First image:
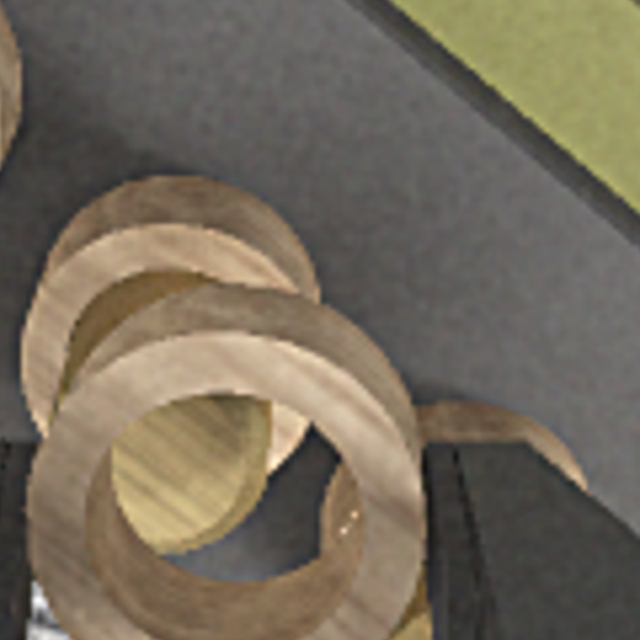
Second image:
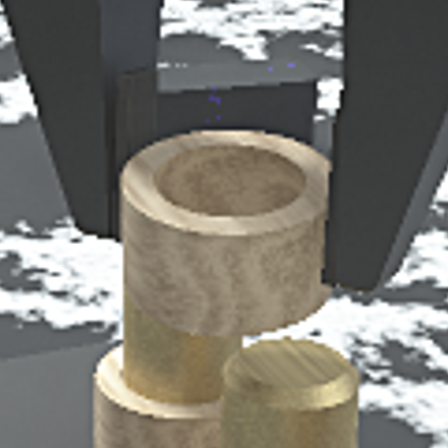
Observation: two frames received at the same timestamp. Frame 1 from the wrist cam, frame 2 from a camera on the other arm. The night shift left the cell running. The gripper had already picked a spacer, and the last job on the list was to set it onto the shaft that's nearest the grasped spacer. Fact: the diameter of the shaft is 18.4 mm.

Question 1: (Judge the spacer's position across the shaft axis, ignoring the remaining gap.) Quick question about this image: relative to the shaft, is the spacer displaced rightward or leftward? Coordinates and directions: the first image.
It's displaced rightward.

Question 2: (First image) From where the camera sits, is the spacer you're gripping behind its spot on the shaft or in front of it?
In front

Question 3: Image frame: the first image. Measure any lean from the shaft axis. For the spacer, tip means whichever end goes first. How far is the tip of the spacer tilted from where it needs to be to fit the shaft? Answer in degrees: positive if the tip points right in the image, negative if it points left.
+3°

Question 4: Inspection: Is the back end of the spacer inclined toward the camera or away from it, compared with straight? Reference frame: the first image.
The back end is inclined 7° toward the camera.

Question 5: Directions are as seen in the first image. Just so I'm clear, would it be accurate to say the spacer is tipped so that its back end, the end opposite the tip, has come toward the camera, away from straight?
Yes
